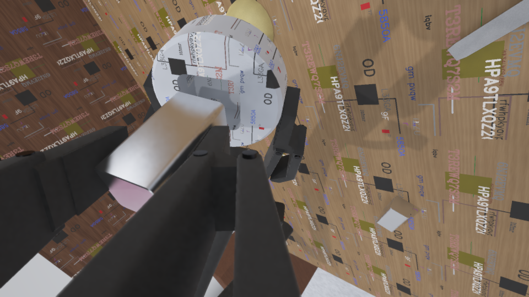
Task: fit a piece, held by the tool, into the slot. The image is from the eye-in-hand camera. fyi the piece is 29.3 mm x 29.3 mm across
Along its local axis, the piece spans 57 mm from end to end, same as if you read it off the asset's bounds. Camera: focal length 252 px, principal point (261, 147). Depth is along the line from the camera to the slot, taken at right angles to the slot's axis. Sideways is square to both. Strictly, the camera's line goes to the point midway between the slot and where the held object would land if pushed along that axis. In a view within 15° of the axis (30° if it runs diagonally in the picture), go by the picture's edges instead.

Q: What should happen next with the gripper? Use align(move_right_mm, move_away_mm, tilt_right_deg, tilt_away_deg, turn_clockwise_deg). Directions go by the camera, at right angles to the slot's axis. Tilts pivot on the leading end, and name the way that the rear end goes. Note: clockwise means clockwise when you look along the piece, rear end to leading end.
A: align(-0.5, -1.3, 10, -7, 2)
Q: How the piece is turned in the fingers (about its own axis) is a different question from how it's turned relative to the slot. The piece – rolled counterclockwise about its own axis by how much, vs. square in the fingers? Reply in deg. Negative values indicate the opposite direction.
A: 0
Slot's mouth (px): (210, 104)
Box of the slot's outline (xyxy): [175, 72, 240, 131]
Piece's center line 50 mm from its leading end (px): (144, 187)
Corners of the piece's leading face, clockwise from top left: (175, 90), (224, 102), (229, 143), (187, 130)
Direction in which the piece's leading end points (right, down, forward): [0.38, -0.67, 0.63]
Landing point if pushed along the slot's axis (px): (210, 106)
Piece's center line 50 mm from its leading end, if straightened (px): (164, 191)
